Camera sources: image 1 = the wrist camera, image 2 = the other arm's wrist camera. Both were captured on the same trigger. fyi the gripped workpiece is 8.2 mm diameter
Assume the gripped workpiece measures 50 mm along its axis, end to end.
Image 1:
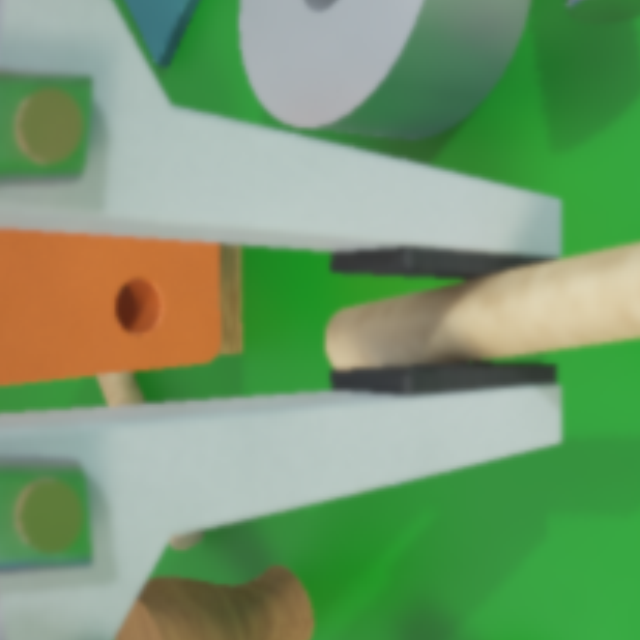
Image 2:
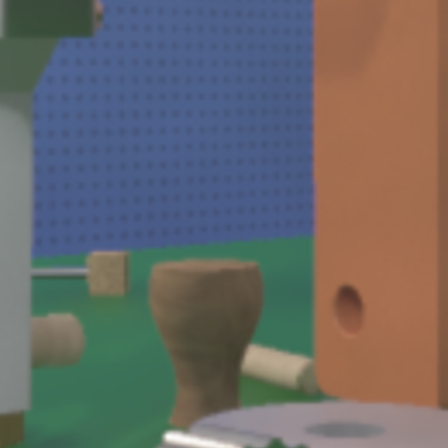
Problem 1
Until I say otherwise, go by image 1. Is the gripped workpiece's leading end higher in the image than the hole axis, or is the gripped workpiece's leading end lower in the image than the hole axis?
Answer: lower

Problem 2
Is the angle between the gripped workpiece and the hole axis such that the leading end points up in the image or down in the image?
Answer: down

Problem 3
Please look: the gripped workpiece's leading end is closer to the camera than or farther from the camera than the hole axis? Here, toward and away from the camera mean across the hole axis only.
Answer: farther

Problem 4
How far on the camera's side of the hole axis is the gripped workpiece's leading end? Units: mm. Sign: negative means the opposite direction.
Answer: -2

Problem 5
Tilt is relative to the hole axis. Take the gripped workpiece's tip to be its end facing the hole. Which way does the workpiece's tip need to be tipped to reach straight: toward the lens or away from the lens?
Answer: Toward the lens, by 4°.

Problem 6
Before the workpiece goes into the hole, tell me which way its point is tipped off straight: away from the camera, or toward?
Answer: Away
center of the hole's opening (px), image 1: (139, 306)
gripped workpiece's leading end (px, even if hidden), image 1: (350, 343)
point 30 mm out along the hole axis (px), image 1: (238, 311)
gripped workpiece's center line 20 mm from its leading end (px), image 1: (462, 322)
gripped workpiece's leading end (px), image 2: (72, 340)
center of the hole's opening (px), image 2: (347, 311)
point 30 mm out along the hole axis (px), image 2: (202, 324)
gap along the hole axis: 53 mm
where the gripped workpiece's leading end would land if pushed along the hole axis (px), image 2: (336, 316)
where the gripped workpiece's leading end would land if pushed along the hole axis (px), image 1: (146, 327)

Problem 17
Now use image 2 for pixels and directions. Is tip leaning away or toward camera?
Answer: away
